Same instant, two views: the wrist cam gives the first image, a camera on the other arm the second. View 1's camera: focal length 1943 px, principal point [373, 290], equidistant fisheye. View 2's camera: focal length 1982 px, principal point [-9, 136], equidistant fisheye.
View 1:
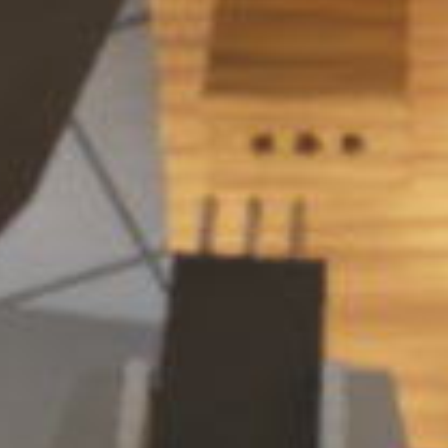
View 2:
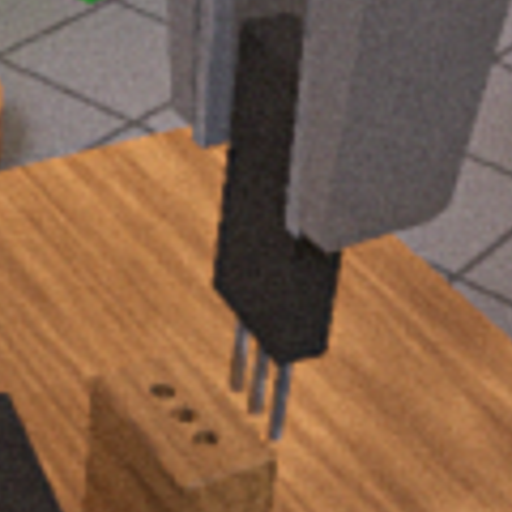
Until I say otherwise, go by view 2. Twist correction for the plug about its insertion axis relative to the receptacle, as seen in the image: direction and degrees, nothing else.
counterclockwise 4°
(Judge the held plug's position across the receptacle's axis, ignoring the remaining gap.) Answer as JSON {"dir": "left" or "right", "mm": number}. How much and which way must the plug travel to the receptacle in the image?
{"dir": "left", "mm": 6}
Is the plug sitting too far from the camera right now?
No
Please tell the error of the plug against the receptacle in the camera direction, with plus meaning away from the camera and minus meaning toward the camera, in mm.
-1 mm
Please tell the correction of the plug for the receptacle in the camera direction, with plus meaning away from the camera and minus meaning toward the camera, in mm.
+1 mm
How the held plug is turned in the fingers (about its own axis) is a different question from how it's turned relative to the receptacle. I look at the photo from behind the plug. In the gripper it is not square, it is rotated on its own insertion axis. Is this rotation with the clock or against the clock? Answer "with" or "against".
with
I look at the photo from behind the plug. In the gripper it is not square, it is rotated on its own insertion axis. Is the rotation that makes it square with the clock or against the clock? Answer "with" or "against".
against
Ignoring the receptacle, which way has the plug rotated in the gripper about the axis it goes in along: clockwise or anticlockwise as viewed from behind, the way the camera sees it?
clockwise
